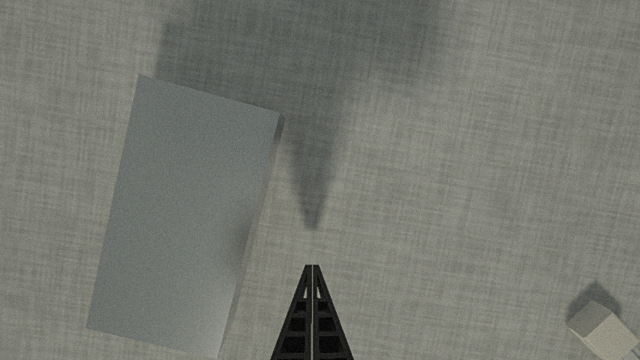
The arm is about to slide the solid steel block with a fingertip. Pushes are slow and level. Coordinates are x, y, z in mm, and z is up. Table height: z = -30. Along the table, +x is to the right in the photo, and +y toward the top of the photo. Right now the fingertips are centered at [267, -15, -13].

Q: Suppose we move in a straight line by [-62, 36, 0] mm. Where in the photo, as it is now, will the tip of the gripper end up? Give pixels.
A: [165, 187]

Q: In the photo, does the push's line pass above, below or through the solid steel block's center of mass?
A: Above it

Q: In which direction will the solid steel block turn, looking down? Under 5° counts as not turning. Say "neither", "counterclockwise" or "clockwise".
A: counterclockwise

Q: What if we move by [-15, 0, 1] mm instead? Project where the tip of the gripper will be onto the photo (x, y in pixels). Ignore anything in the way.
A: [278, 269]

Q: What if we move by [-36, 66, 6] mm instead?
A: [220, 114]

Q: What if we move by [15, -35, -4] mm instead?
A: [345, 337]
